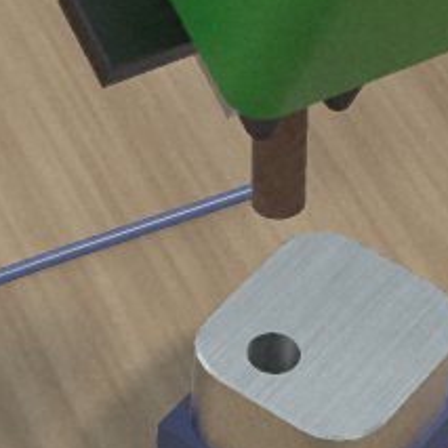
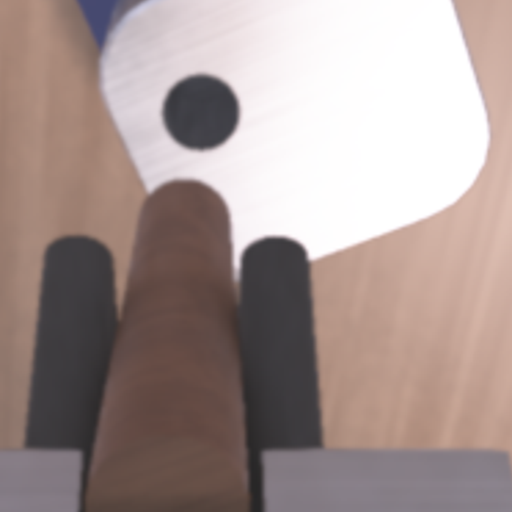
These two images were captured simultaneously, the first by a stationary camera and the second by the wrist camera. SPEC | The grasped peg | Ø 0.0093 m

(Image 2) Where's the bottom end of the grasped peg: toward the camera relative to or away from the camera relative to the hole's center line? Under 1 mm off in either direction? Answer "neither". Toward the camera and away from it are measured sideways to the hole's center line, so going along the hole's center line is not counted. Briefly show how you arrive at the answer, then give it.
Image 2: tip at (184, 224), hole at (201, 113)
Image 1: tip at (278, 201), hole at (273, 353)
Let g be the gap along the axis, d the offset away from image 2's camera, and s the offset to the right in image 2
s ≈ -1.7 mm
In image 2 it looks 10.6 mm out along the axis: 0.3 g + 0.95 d + 0.02 s = 10.6
In image 1 it looks 25.8 mm out along the axis: 0.65 g - 0.62 d + 0.45 s = 25.8
Solving: g = 39.6 mm, d = -1.3 mm
=> Toward

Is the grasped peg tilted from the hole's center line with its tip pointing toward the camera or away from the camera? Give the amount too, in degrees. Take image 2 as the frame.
Away, 6°

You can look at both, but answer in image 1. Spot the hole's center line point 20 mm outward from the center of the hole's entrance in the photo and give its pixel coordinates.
(282, 281)

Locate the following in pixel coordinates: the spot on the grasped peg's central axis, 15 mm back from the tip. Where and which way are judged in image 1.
(279, 133)

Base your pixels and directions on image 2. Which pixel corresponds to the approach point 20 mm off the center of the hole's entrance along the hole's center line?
(201, 168)

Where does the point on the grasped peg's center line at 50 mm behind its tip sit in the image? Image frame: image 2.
(170, 457)

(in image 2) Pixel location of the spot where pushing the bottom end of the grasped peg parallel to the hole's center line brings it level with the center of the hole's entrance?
(187, 102)

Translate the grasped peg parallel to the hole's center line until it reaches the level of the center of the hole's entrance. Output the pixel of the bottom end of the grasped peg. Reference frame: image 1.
(261, 351)
